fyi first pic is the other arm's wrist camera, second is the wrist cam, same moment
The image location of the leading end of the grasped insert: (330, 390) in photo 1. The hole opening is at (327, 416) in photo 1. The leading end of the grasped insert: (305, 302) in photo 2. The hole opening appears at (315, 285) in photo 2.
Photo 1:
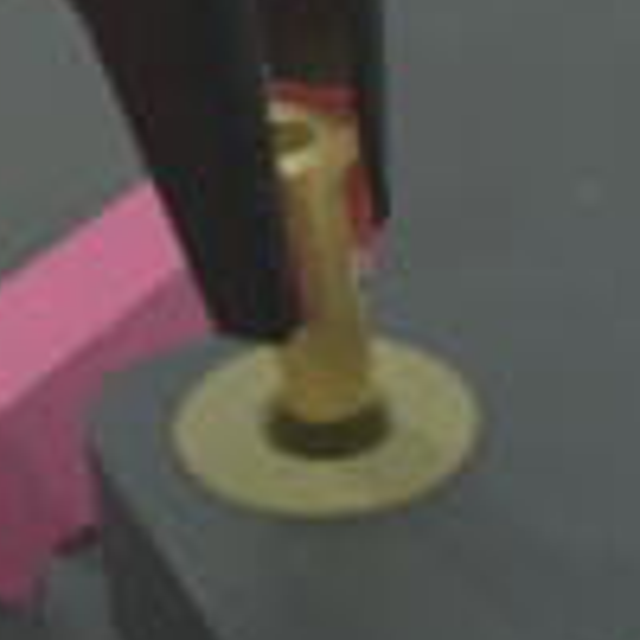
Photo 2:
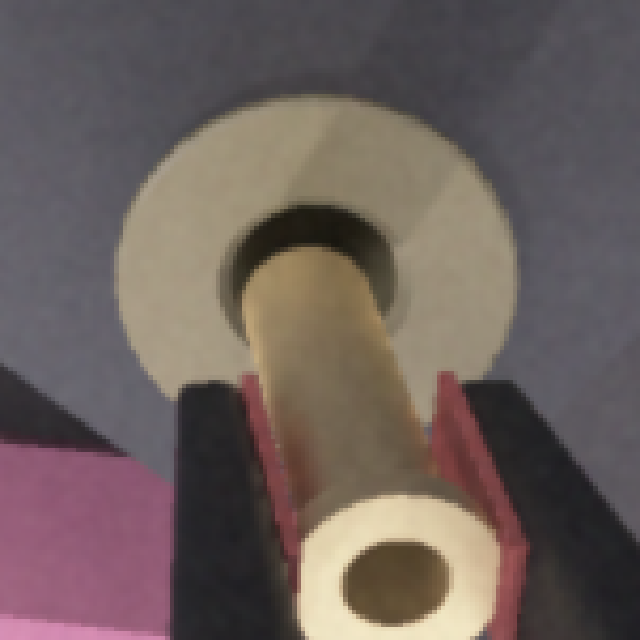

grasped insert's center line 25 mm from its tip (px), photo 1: (281, 143)
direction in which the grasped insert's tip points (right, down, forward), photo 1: [0.10, 0.81, 0.58]
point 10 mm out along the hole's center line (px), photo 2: (330, 366)
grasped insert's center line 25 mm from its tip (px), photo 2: (394, 577)
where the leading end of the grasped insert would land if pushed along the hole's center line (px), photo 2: (302, 285)
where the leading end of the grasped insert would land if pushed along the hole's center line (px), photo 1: (331, 411)

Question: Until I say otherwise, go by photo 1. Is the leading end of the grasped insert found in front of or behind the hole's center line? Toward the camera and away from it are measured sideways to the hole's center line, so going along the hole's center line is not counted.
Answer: behind

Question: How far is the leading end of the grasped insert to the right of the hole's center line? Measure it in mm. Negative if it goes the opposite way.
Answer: 0.4

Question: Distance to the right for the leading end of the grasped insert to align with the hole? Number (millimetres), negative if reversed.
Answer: -0.4

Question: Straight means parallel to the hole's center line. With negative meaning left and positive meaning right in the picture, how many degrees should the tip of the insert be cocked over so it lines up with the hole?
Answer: -7°

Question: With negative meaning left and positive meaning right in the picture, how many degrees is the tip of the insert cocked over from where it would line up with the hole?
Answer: 7°

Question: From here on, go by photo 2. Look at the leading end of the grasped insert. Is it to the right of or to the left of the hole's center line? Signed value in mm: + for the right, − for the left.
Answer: -0.8

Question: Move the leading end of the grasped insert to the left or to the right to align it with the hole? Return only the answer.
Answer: right
